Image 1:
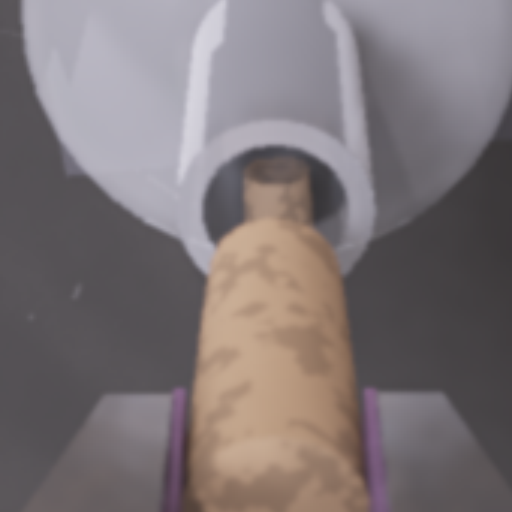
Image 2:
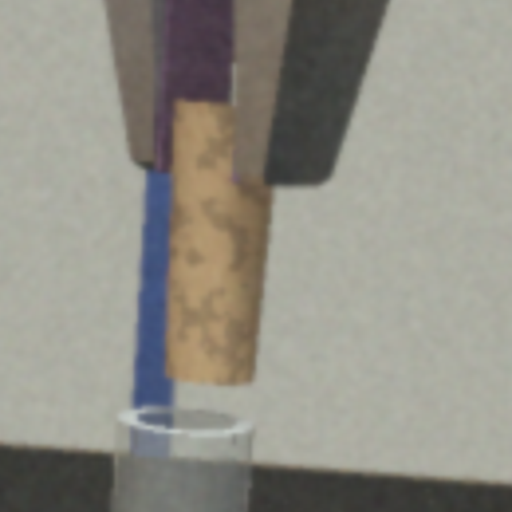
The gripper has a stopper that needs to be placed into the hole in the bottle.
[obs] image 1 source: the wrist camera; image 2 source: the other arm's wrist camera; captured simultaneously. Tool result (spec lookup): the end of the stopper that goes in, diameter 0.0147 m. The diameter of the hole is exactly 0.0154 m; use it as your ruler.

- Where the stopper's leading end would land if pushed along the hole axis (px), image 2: (206,419)
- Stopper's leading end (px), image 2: (209,377)
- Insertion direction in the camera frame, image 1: [-0.06, -0.58, 0.81]
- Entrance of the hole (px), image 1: (275,212)
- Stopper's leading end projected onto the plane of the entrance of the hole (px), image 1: (275,248)

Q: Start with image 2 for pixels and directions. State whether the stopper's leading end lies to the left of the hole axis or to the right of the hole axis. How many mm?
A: 3 mm right

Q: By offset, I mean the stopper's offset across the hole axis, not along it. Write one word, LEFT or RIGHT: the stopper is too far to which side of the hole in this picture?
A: RIGHT
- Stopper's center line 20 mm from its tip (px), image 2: (218,243)
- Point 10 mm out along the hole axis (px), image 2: (190,354)
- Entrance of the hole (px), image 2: (185,420)

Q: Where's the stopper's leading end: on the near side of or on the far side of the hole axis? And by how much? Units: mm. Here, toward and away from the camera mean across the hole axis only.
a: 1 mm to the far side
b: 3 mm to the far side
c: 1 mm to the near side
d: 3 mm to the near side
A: b

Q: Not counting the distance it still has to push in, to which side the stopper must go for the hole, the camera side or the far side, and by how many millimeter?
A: To the camera side, 3 mm.
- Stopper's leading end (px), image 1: (274,278)
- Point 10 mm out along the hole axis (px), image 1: (275,258)
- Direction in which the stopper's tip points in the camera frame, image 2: [-0.08, 0.96, 0.27]
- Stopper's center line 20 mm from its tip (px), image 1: (275,384)
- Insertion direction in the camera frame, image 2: [-0.08, 0.96, 0.27]

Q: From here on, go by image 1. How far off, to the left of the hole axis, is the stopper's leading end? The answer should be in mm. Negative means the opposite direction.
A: 0
